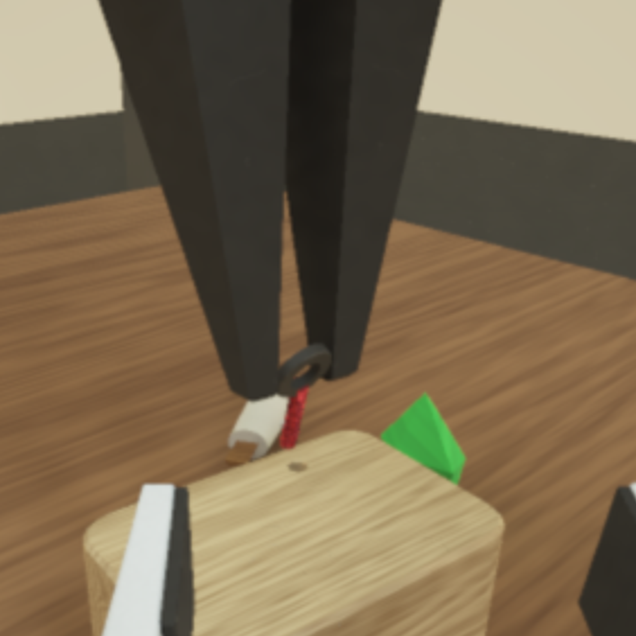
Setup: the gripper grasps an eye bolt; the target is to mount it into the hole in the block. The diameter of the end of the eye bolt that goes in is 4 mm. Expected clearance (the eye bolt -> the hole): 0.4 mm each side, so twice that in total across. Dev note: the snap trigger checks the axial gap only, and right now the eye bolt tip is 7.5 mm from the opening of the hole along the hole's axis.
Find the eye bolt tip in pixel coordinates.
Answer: (288, 443)
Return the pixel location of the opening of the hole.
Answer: (297, 466)
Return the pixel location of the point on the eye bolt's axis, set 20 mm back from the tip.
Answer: (296, 400)
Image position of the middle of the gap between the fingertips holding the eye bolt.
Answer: (295, 386)
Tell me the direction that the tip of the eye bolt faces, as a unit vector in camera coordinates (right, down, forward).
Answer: [-0.06, 0.50, 0.86]
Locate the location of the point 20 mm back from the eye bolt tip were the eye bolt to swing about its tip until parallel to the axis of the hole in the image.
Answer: (290, 366)
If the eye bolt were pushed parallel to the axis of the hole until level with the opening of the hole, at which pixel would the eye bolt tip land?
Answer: (287, 470)
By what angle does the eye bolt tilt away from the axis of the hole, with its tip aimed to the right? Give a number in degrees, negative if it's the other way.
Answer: -5
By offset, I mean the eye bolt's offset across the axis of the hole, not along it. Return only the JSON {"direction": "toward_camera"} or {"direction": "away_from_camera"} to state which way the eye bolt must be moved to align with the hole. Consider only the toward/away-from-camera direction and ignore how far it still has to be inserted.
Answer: {"direction": "away_from_camera"}
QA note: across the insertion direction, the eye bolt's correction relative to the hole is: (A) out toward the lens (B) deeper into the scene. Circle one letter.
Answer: B
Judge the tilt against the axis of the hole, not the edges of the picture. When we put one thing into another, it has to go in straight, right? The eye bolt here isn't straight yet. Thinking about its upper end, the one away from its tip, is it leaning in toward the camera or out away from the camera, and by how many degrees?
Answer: In toward the camera, 32 degrees.
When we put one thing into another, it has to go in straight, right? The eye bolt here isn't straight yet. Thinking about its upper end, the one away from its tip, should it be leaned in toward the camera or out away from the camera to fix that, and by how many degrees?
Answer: Out away from the camera, 32 degrees.
